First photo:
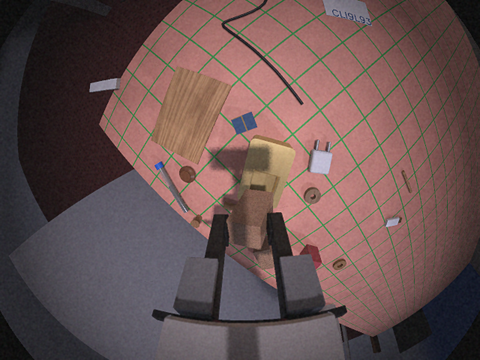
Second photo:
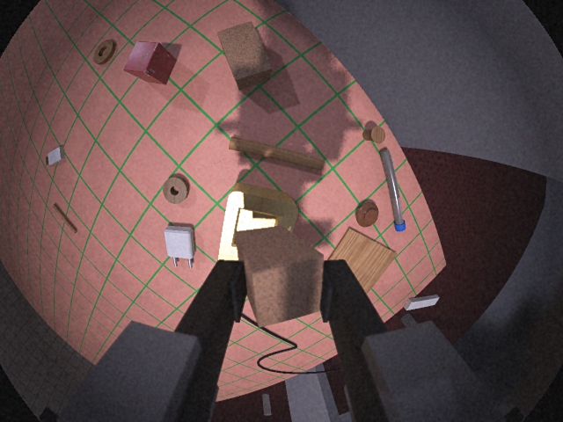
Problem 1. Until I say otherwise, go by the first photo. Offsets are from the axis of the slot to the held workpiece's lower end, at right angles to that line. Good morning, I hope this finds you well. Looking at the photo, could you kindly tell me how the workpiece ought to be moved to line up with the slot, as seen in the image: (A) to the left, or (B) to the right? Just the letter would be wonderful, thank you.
B
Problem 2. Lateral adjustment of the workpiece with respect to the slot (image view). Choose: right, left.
Right
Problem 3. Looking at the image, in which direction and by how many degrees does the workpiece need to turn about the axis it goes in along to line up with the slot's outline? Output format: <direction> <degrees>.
clockwise 15
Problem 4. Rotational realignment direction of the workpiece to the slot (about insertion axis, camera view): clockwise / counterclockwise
clockwise
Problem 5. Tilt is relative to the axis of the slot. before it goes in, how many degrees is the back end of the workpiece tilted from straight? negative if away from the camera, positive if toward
-9°
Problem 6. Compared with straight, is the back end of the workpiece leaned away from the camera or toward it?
Away from the camera
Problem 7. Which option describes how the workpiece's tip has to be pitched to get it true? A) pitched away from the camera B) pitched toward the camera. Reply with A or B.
A
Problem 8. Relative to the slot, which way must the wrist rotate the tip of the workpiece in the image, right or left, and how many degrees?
Left, 12 degrees
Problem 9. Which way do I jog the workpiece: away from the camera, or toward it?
toward
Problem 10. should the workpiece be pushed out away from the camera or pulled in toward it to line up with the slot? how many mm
pulled in toward the camera, 3.8 mm
